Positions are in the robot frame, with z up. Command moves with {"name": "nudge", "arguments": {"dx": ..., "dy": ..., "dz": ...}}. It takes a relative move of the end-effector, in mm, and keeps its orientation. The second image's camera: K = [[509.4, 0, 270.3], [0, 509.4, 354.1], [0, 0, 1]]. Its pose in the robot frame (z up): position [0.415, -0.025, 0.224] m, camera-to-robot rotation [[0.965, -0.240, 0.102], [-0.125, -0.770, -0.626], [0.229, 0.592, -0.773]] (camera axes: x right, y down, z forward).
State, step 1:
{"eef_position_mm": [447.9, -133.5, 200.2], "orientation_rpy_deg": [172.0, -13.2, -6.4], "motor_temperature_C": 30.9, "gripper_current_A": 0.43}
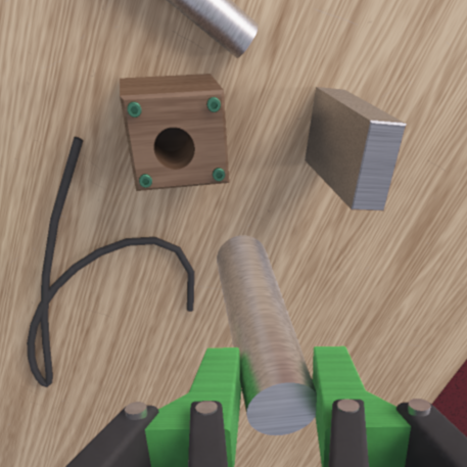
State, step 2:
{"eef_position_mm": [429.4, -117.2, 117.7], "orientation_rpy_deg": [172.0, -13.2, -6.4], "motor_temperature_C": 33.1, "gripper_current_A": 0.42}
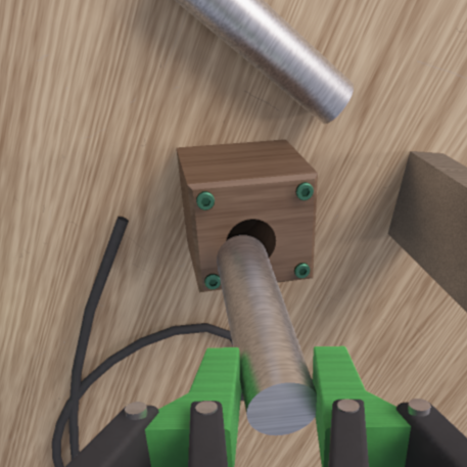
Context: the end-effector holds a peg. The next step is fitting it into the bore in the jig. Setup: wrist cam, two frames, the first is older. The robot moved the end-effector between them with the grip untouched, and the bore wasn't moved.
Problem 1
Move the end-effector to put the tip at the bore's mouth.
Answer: {"name": "nudge", "arguments": {"dx": 5.3, "dy": 1.5, "dz": -7.3}}
